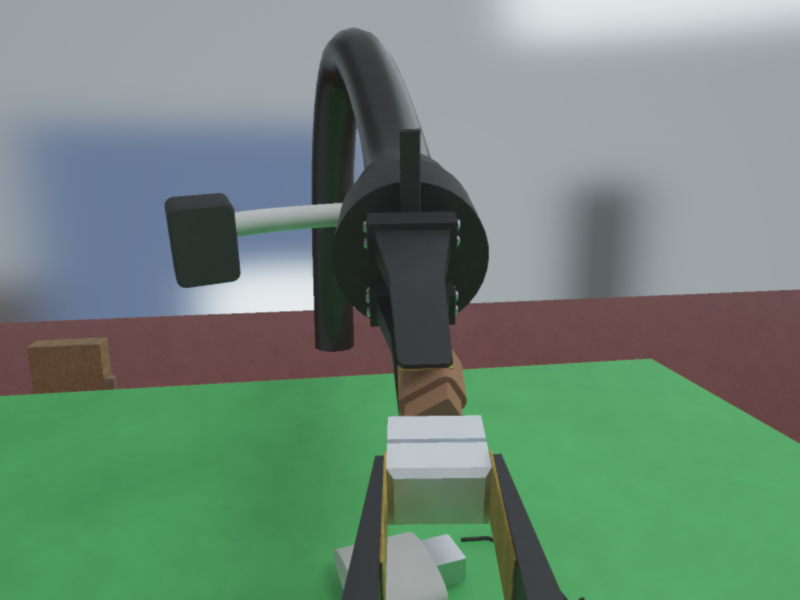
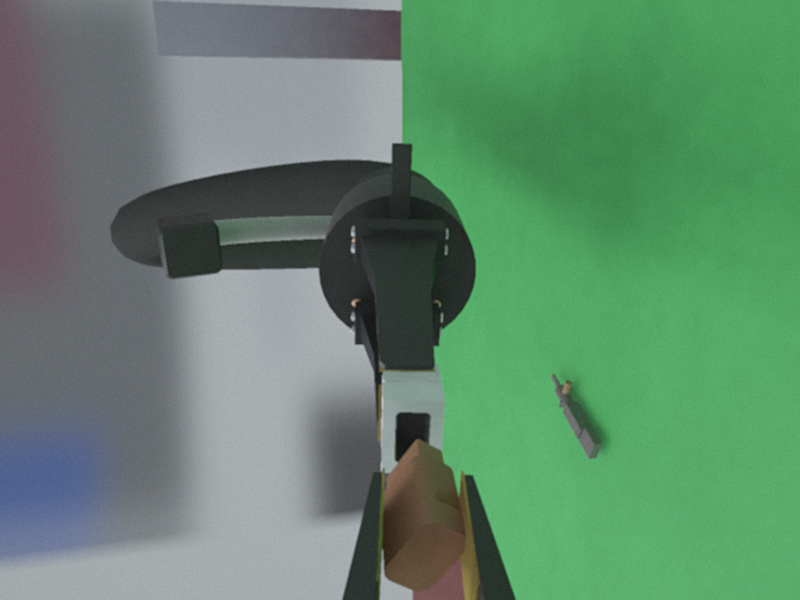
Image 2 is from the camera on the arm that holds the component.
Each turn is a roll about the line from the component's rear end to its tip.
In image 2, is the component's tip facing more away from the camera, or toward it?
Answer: Away
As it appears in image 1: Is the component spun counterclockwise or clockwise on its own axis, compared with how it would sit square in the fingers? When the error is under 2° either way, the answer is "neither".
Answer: Counterclockwise
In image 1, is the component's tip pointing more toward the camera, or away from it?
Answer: Toward
